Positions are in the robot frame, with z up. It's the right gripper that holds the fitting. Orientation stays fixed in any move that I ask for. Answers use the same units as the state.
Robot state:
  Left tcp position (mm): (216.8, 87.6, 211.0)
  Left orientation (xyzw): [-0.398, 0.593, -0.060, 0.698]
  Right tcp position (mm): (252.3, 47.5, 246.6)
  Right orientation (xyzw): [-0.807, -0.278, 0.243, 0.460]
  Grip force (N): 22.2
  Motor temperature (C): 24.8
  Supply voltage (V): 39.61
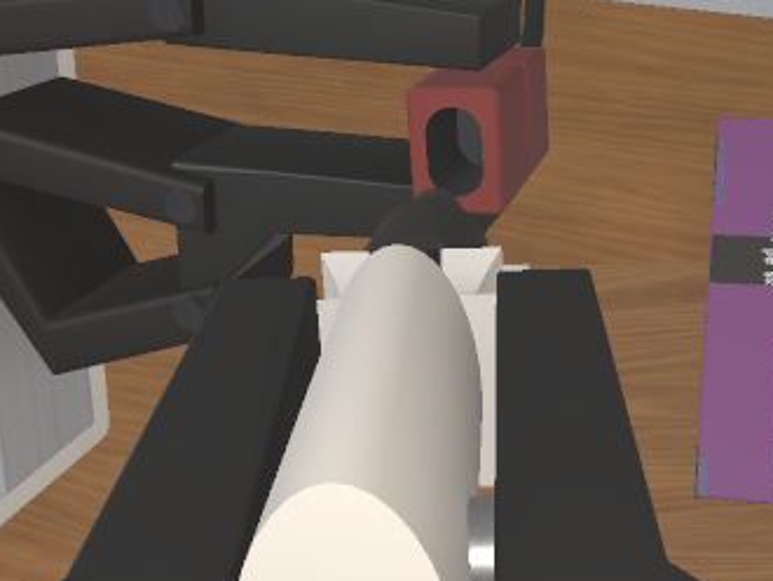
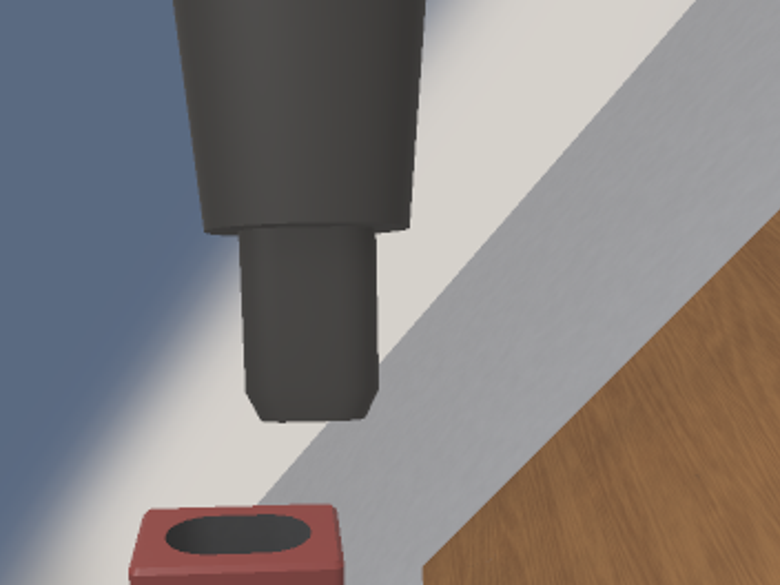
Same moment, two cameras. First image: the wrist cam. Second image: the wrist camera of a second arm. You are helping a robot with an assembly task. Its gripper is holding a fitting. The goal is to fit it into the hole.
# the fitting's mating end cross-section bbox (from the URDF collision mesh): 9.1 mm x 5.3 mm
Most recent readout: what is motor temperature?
24.8 C

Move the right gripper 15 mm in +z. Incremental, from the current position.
(0.0, 0.0, 15.0)
